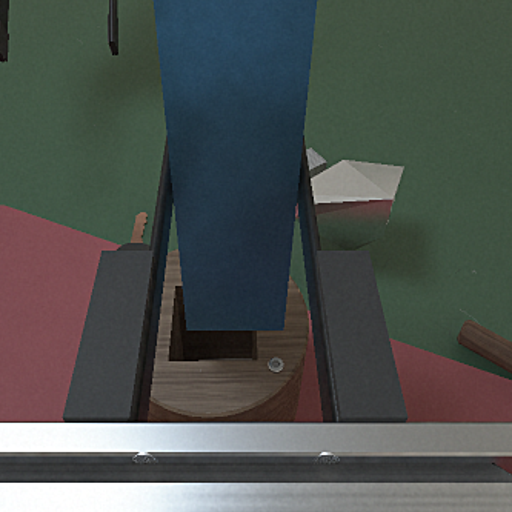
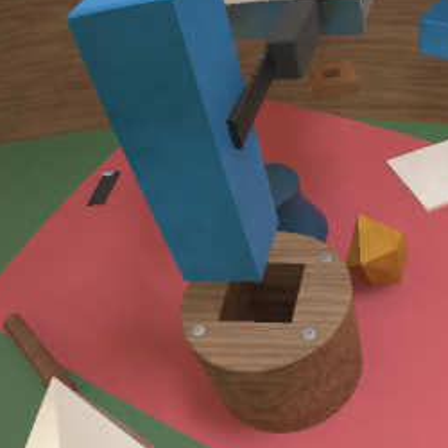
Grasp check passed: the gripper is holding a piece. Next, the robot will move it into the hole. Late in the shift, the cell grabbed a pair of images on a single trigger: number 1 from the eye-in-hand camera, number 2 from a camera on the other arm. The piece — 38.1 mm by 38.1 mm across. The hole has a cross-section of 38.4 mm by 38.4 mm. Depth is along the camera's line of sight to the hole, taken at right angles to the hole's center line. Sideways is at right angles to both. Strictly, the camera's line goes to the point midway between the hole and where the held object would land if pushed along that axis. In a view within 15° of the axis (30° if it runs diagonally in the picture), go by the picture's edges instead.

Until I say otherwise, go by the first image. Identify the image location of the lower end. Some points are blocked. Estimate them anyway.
(235, 291)
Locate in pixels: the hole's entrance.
(214, 321)
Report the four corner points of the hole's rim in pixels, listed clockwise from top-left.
(175, 285), (254, 285), (257, 360), (168, 361)
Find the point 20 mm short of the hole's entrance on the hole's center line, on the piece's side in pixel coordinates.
(212, 295)
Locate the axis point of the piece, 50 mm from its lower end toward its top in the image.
(235, 209)
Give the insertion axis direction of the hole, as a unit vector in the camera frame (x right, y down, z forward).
[0.00, 0.77, 0.64]
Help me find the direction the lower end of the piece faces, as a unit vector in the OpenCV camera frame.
[0.00, 0.77, 0.64]
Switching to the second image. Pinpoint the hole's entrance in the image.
(262, 291)
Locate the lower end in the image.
(232, 252)
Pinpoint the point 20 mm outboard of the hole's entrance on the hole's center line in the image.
(253, 266)
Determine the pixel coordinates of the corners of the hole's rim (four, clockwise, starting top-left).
(235, 262), (305, 263), (291, 323), (217, 321)
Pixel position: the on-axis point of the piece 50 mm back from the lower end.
(205, 175)
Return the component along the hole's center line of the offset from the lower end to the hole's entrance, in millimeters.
26.9 mm
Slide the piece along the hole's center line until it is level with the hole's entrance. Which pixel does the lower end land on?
(245, 286)
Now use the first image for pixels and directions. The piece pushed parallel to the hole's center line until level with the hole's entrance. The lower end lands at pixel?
(235, 326)
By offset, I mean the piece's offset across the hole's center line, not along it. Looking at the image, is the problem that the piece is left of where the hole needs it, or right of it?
It's right of it.
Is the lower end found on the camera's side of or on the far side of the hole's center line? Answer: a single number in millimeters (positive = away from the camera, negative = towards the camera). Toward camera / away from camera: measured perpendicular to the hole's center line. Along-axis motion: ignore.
-3.2
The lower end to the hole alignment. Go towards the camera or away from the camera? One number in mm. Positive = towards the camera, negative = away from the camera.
-3.2
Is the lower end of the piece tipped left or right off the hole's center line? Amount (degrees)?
0°
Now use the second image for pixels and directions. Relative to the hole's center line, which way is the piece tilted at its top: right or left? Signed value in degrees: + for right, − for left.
0
